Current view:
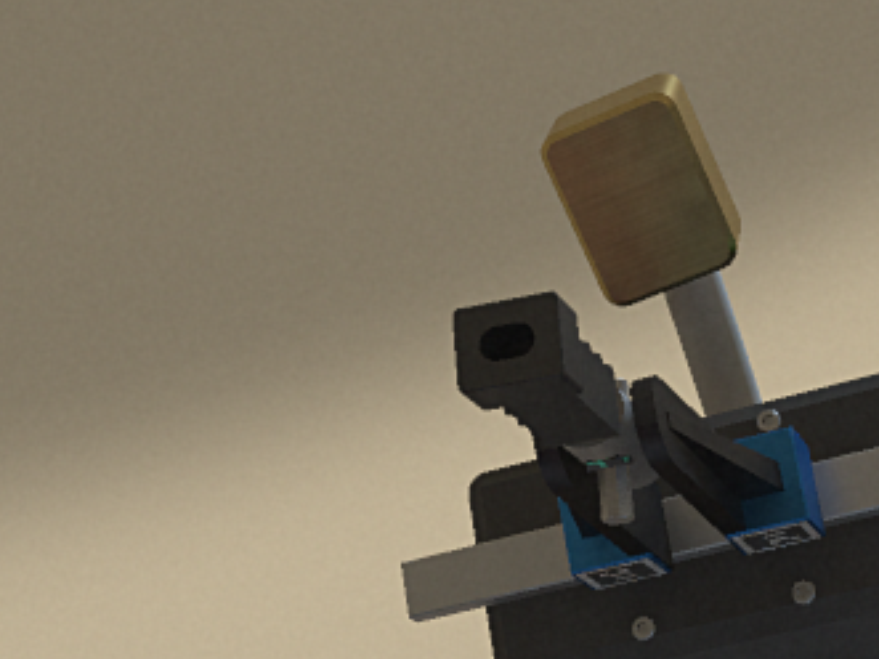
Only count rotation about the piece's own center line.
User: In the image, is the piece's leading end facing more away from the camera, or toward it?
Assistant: toward

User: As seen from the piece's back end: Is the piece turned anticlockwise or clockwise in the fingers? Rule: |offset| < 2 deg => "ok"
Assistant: anticlockwise
